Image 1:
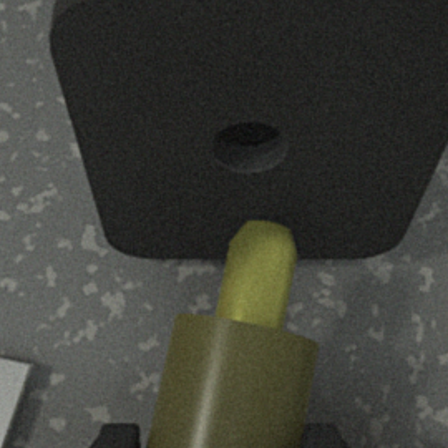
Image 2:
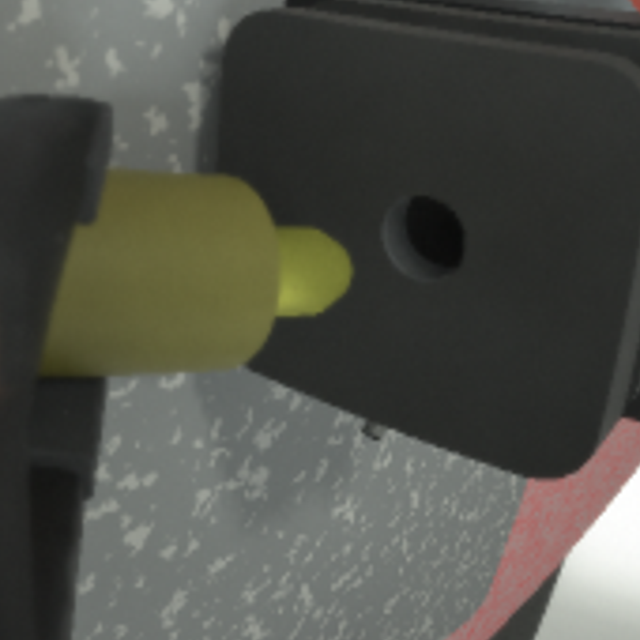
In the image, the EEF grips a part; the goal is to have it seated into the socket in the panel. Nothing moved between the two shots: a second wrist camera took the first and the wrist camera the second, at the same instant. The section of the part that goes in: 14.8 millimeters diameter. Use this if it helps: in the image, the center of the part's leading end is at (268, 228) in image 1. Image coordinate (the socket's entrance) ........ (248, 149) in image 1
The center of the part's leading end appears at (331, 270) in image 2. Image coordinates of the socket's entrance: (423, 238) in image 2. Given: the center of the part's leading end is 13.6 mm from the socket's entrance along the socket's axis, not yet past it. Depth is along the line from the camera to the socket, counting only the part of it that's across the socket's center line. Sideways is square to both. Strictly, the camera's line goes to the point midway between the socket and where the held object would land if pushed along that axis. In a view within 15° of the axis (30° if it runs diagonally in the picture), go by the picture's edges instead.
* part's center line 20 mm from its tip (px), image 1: (249, 317)

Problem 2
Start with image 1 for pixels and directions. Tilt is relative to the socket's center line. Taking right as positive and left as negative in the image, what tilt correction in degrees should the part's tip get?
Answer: -13.0°

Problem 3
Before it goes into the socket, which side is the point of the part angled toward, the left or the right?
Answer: It's angled toward the right.

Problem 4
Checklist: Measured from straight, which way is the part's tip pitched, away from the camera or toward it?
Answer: The tip is pitched 16.7° toward the camera.

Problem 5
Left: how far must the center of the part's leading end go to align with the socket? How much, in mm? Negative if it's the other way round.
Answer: 3.7

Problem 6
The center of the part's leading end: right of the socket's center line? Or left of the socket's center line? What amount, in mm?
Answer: 3.7 mm right

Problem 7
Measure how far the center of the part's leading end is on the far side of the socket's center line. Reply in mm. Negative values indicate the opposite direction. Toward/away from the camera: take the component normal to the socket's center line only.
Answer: 9.9

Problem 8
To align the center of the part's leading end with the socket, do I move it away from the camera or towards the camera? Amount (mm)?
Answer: 9.9 mm towards
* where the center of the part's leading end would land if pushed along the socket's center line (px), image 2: (374, 246)
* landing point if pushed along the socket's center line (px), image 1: (266, 176)
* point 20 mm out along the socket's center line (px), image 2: (360, 276)
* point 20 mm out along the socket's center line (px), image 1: (250, 229)
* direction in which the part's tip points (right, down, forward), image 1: [0.21, -0.97, 0.12]
